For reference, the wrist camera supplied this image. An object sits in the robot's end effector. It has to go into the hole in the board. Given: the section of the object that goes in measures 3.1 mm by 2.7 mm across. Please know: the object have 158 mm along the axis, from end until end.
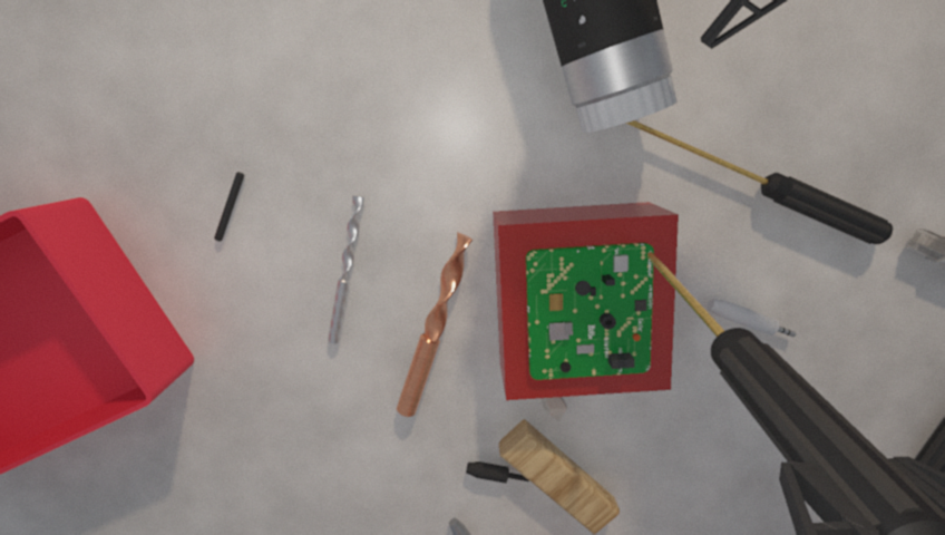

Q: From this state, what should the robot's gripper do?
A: Swing the object's back end 4 deg right and 4 deg toward the top of the picture, pivoting on its tip. Shift the object 13.7 mm left and 34.8 mm toward the bottom of the picture. Then slide it straight in.
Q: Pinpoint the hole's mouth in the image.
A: (608, 322)
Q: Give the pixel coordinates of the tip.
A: (650, 255)
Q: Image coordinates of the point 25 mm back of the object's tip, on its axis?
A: (667, 274)
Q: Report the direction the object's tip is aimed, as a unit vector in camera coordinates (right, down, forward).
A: [0.04, -0.32, 0.95]
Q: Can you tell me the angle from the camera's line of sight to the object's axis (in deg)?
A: 24
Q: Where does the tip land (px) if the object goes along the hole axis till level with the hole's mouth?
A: (643, 250)
